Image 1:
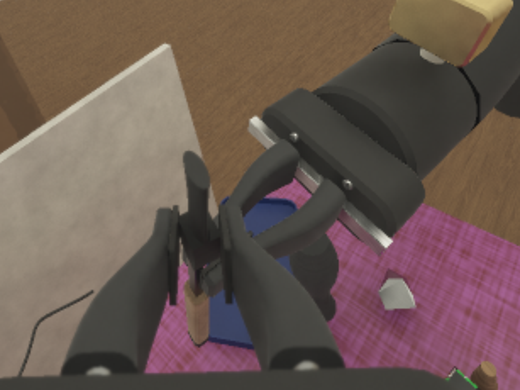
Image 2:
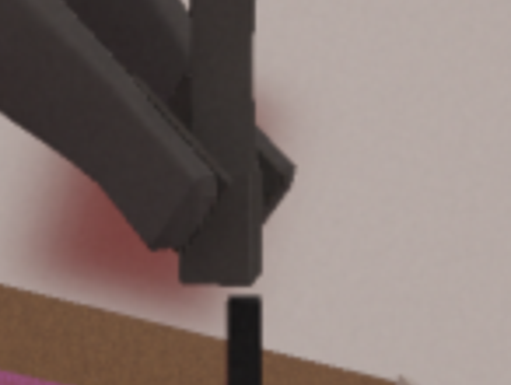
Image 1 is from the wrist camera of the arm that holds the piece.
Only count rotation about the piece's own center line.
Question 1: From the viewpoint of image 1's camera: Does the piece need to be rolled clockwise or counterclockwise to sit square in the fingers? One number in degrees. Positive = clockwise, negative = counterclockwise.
25
